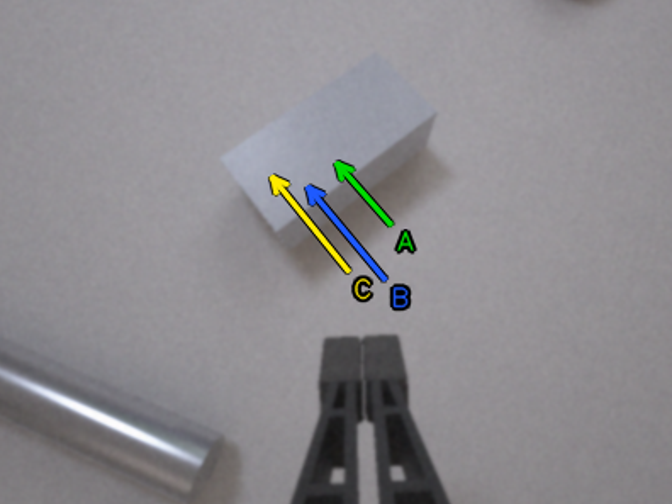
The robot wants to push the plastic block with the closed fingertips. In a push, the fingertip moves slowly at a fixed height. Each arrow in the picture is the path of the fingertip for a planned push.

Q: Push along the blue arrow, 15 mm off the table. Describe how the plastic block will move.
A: It slides, and turns clockwise by about 20° (seen from above).
